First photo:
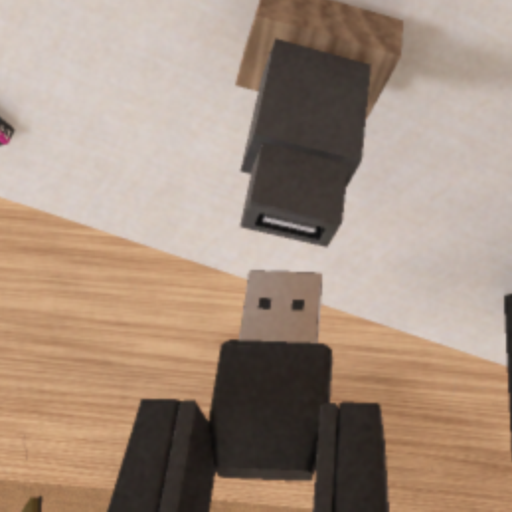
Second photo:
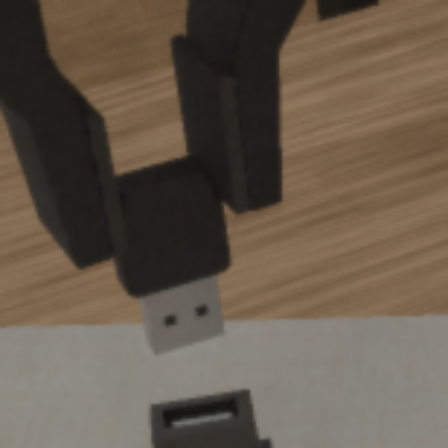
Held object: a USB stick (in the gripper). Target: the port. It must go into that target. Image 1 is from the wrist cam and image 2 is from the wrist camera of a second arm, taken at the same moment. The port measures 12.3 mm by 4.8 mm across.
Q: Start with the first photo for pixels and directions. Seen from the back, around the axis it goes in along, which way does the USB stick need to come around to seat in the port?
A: Clockwise
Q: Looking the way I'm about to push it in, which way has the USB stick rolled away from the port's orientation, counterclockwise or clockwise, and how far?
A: Counterclockwise, 17°.
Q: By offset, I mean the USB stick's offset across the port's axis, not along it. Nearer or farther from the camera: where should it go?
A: farther
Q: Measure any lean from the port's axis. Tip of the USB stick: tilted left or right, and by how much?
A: Left by 2°
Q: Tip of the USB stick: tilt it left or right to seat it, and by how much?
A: Right by 2°
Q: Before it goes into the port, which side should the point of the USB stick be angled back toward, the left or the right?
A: It should be angled back toward the right.
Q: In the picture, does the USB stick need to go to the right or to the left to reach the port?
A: It needs to go to the left.
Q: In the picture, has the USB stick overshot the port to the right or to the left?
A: It has overshot to the right.
